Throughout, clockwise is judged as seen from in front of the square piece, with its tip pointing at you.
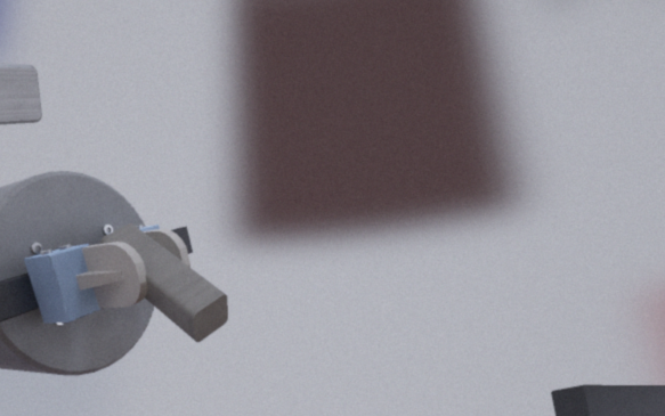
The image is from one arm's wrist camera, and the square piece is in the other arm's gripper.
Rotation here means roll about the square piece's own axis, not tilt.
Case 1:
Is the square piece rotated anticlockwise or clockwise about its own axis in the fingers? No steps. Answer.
anticlockwise

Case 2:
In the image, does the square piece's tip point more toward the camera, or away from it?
toward
